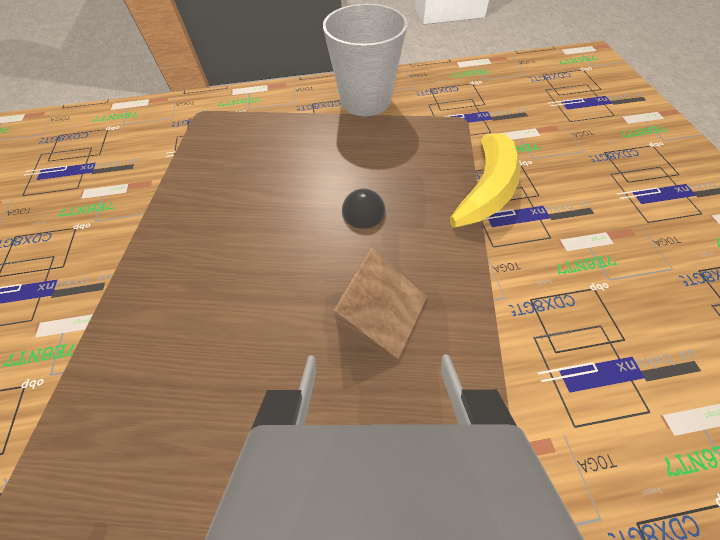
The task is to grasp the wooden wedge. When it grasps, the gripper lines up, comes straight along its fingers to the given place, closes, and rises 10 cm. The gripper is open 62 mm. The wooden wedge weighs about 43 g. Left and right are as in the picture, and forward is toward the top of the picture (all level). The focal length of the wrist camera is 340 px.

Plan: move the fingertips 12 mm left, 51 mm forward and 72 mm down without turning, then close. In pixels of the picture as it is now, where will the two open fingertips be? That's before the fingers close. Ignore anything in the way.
[316, 323] and [398, 322]

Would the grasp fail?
Yes
